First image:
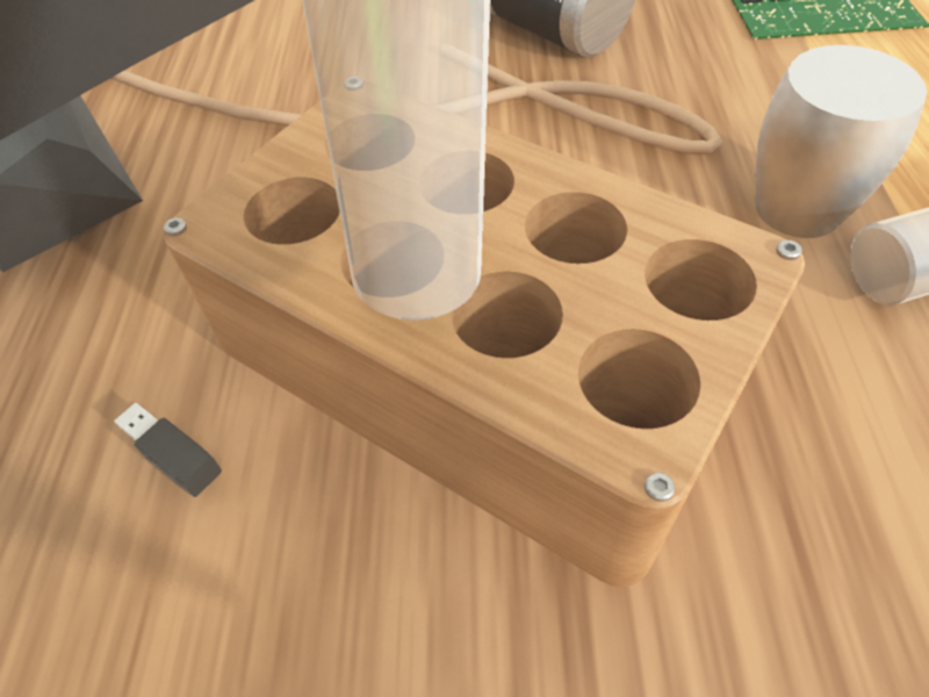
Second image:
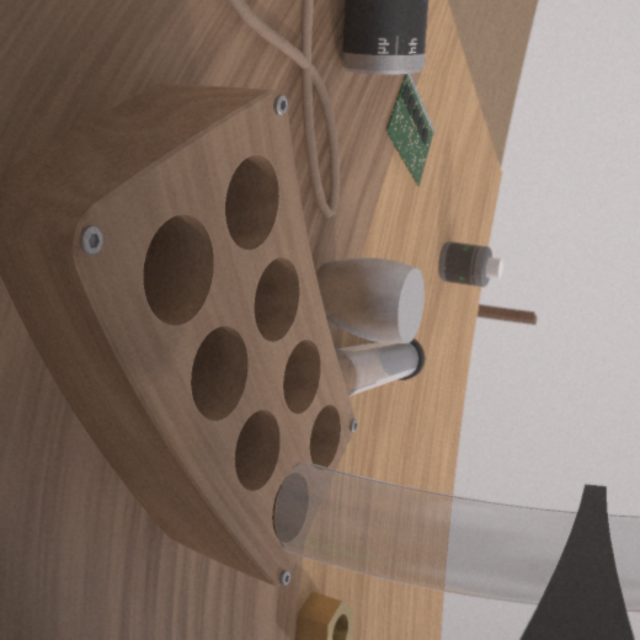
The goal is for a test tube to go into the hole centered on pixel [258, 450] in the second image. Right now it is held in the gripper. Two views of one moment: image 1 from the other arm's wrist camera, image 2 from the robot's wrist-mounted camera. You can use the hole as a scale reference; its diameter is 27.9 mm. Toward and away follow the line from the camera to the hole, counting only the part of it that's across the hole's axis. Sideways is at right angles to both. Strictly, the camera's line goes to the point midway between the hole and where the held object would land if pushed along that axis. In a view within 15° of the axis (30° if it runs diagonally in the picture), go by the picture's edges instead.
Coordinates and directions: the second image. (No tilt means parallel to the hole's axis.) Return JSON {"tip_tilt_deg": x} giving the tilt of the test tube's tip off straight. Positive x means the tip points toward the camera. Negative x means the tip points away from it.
{"tip_tilt_deg": 2}
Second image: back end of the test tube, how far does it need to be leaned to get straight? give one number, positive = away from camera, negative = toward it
-2°
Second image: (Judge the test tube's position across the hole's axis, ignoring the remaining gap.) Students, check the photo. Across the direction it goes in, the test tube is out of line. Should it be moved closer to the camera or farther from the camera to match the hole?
Farther
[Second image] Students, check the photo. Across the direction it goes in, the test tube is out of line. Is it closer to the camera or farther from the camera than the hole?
Closer
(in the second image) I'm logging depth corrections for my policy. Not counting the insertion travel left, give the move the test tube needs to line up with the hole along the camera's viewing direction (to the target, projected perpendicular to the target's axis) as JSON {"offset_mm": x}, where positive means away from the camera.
{"offset_mm": 18}
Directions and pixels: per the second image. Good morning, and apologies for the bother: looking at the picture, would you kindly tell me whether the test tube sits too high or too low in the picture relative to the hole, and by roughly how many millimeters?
Too low, by 13 mm
